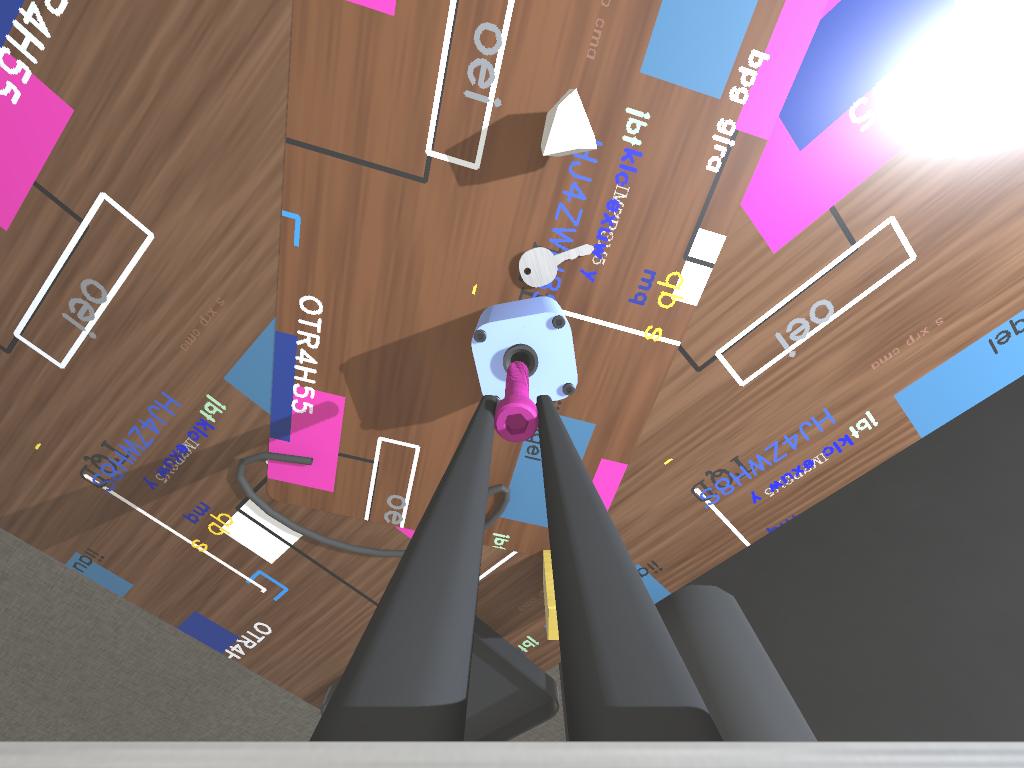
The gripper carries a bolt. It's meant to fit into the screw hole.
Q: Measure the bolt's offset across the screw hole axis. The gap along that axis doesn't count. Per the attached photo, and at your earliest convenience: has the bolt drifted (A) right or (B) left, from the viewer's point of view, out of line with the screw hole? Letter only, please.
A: B
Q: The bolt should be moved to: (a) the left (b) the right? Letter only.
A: b
